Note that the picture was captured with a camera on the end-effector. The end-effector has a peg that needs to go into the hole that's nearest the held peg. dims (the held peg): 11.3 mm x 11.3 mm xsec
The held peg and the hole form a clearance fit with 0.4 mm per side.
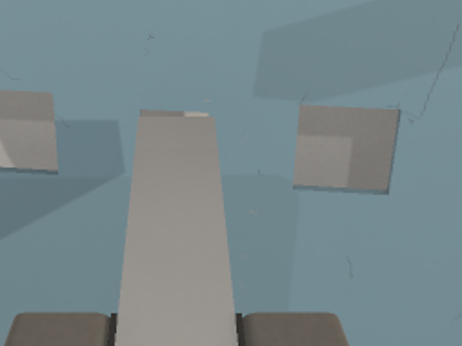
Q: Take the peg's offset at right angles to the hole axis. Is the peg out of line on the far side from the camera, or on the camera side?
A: On the camera side, 7.7 mm.
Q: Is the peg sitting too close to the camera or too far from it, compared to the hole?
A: Too close
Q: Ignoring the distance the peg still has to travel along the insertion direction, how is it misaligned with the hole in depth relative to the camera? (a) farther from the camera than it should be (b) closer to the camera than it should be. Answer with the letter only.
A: b
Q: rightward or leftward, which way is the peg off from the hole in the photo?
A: rightward
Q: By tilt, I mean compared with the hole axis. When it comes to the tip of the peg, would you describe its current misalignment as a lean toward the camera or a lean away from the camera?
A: Toward
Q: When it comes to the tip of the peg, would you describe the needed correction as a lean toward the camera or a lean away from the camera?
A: Away
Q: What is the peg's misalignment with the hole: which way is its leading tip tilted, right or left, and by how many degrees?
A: Left, 6 degrees
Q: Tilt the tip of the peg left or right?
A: Right
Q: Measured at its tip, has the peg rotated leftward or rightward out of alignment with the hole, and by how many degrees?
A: Leftward, 6°
